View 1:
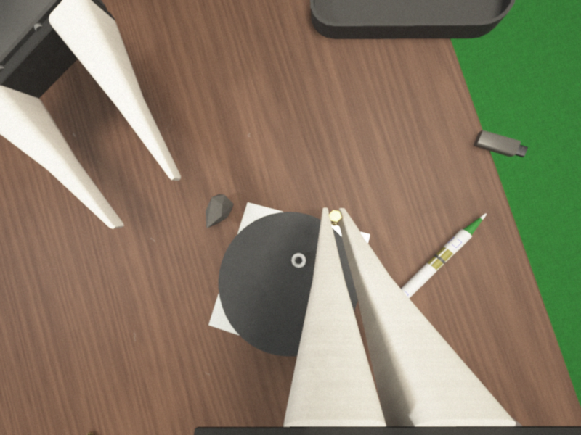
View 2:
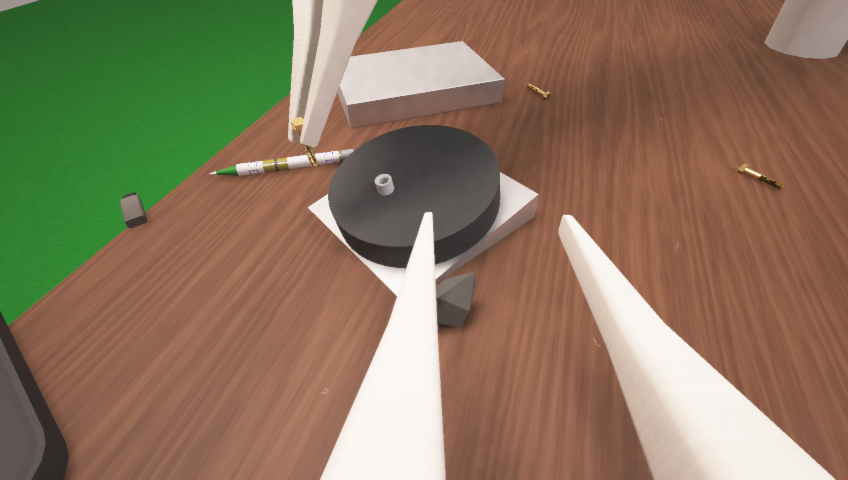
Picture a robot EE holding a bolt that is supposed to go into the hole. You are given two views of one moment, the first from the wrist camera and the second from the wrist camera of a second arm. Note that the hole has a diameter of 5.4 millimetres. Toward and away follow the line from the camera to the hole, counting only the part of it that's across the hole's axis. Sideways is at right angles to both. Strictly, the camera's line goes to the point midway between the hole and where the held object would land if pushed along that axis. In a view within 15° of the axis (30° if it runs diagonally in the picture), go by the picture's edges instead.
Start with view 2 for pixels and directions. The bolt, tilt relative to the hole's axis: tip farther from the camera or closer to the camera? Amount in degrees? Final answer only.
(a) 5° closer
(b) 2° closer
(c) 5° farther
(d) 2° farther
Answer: d
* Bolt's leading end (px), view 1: (334, 223)
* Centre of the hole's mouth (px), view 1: (298, 260)
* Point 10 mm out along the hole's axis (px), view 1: (297, 259)
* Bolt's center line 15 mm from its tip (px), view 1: (334, 219)
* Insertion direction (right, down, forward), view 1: [0.09, 0.17, 0.98]
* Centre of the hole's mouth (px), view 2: (382, 179)
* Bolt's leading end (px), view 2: (314, 164)
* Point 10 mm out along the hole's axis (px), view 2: (378, 166)
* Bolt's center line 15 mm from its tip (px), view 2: (306, 142)
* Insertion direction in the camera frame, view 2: [0.16, 0.62, 0.77]
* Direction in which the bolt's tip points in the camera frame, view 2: [0.08, 0.62, 0.78]
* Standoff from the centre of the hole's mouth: 22 mm
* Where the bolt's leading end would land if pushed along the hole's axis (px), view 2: (328, 193)
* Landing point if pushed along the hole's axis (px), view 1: (331, 228)

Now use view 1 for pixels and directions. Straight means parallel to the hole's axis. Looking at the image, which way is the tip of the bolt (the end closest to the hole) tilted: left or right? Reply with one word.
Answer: right

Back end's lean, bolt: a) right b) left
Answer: b
